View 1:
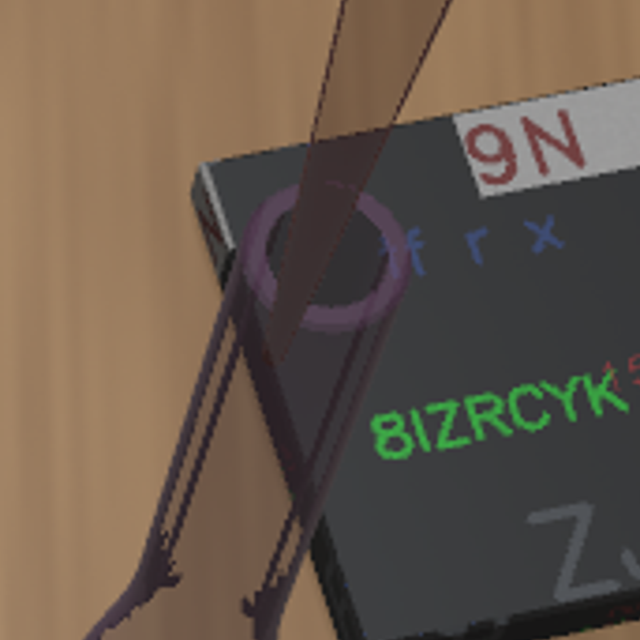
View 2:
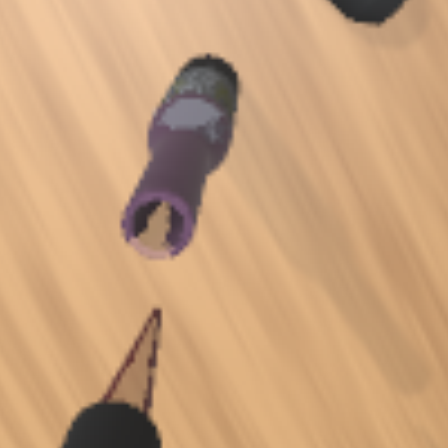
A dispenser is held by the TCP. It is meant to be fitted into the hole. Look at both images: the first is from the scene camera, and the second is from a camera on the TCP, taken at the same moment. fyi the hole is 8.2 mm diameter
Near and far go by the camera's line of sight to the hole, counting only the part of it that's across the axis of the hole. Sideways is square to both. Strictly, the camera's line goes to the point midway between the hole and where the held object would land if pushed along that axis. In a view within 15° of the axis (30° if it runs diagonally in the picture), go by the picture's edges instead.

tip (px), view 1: [272, 357]
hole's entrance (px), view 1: [327, 253]
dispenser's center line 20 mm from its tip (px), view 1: [329, 190]
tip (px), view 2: [157, 311]
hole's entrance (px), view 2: [157, 225]
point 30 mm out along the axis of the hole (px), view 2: [137, 283]
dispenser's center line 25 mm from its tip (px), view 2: [139, 365]
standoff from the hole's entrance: 6.0 mm
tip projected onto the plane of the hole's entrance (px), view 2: [160, 299]
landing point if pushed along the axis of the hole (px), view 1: [257, 401]

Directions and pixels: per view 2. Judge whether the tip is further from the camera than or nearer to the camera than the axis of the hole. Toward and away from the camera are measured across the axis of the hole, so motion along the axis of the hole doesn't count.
further

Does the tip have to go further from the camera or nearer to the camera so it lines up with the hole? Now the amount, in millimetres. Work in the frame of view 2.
11.7 mm nearer

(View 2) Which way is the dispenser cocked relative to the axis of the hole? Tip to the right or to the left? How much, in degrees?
1 deg right

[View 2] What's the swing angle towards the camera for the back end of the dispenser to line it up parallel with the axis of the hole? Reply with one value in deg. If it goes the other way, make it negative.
-2

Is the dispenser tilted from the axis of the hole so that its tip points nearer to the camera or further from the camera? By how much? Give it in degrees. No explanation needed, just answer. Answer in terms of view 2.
2 deg further

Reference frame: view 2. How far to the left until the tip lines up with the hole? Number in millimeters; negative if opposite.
3.9

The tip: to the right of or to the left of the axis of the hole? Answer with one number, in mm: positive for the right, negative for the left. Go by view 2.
3.9

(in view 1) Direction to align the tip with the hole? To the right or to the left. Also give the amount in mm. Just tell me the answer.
1.2 mm right
